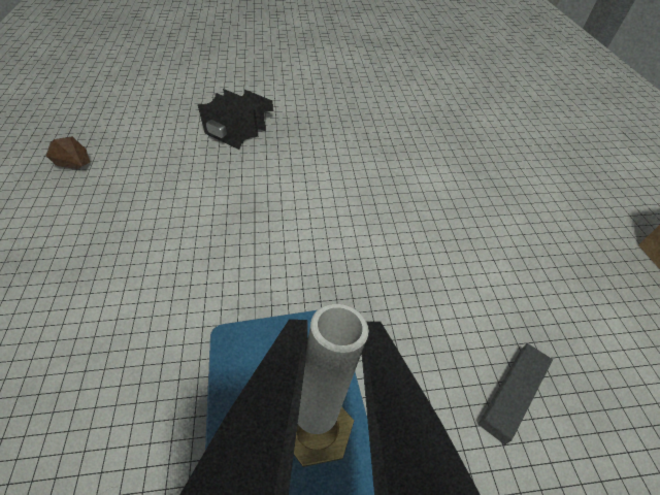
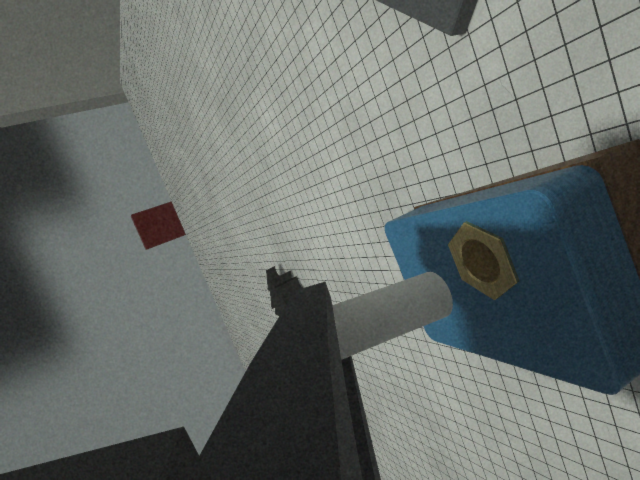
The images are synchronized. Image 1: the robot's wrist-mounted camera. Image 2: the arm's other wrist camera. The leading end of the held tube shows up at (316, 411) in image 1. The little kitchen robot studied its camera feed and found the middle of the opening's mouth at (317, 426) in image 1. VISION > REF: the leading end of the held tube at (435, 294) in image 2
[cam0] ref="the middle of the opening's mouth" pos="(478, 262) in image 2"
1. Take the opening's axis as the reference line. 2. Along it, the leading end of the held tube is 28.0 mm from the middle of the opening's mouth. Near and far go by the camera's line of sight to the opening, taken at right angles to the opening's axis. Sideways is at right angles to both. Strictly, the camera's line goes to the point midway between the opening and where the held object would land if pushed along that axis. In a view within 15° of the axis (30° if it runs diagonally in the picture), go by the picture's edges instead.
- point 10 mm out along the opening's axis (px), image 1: (316, 417)
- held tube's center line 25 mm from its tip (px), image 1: (324, 380)
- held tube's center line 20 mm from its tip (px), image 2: (391, 311)
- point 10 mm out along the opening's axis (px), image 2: (460, 272)
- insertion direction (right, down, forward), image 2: [0.87, -0.39, 0.31]
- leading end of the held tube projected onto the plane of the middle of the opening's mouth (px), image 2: (489, 263)
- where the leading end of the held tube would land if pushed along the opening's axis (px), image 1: (317, 439)
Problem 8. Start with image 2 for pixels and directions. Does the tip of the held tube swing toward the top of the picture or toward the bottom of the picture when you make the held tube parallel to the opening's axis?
up
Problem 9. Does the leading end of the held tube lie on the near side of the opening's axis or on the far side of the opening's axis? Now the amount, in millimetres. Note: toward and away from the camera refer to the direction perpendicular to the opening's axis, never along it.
5.0 mm to the near side
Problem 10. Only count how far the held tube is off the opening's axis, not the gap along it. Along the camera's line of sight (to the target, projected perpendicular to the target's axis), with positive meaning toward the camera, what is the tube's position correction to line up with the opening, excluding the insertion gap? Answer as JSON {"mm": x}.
{"mm": -5.0}
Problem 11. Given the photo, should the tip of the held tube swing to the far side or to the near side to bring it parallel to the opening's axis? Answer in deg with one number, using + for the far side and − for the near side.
-4
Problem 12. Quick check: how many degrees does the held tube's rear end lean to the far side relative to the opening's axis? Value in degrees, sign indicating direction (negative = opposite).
-4
